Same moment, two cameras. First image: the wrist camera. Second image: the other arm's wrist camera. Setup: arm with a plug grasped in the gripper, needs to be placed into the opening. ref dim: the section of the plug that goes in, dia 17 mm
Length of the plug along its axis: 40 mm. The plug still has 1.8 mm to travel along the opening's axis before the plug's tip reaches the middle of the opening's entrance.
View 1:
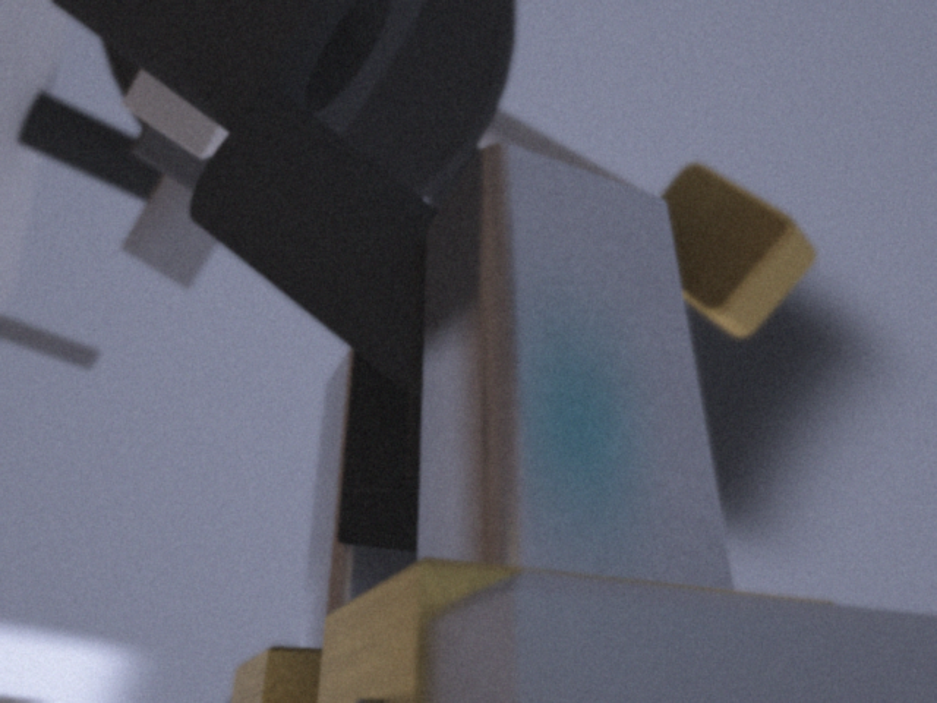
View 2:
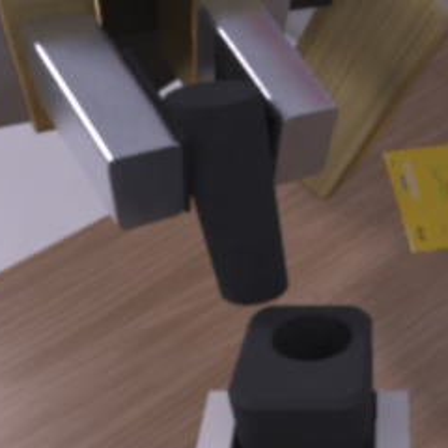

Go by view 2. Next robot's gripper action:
Tilt the plug's rear end 2° to the right, pivoting on its leading end. Shift the plug 0.0112 m to the right and 0.0204 m nearer to the camera. Then slide it straight in.
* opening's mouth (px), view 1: (349,49)
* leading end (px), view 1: (242,160)
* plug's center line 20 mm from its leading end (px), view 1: (397,281)
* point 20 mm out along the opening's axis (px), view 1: (482,150)
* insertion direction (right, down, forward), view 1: [-0.81, -0.59, -0.08]
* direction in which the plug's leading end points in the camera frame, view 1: [-0.79, -0.61, -0.10]
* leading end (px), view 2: (254,287)
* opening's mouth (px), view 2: (311,336)
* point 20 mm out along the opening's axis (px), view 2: (302,249)
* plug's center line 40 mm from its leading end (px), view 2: (213,95)
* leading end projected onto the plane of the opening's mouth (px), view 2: (255,294)
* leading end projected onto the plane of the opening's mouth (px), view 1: (227,149)
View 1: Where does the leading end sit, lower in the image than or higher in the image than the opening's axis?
lower
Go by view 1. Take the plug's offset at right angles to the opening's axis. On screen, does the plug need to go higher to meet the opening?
Yes
